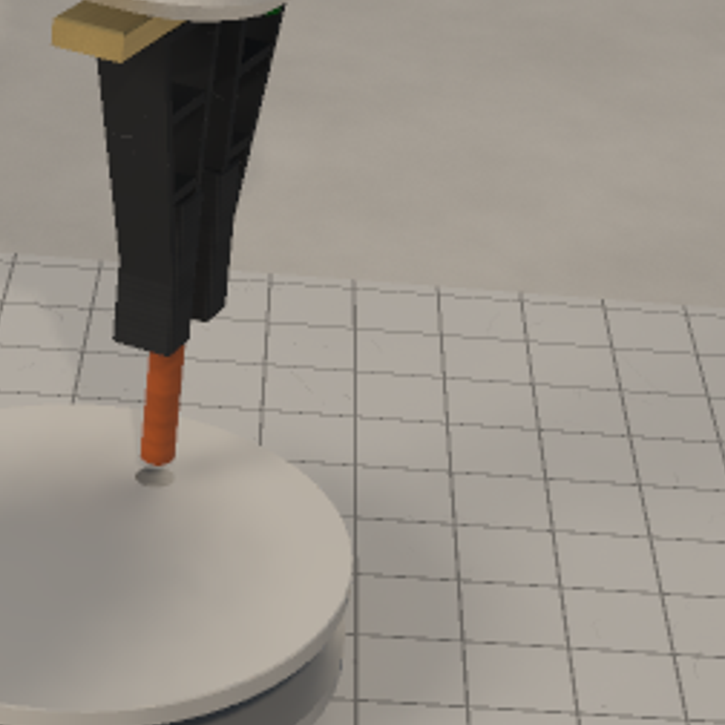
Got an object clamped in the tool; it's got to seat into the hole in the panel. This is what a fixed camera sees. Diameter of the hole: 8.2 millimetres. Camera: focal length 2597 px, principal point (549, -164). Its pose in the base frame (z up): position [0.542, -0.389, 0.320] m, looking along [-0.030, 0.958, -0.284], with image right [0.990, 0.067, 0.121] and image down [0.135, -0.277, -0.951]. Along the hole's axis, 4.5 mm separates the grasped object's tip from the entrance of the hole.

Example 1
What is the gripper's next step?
It's lined up and straight, so guide it straight in.

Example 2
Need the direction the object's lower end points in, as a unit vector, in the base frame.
[0.00, 0.00, -1.00]

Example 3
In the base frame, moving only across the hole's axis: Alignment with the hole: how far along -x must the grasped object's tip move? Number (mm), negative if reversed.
+0.1

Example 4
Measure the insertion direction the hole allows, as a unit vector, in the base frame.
[0.00, 0.00, -1.00]

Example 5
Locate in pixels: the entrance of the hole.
(155, 477)

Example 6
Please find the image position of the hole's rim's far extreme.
(156, 466)

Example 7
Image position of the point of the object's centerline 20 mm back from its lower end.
(165, 373)

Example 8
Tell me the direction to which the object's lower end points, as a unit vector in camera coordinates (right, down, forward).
[-0.12, 0.95, 0.28]
